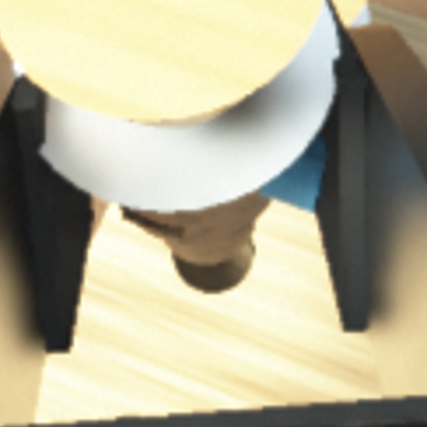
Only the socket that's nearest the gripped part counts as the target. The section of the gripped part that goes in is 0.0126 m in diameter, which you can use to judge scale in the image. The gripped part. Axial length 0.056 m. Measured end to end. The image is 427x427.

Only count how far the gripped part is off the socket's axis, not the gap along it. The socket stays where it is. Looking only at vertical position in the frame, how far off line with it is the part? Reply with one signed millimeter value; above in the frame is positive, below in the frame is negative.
-5.4 mm

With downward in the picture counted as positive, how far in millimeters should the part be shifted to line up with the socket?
-5.4 mm

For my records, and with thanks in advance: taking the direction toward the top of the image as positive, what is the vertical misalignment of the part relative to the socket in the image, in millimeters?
-5.4 mm

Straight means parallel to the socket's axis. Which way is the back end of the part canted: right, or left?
It's canted left.

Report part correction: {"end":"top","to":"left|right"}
{"end":"top","to":"right"}
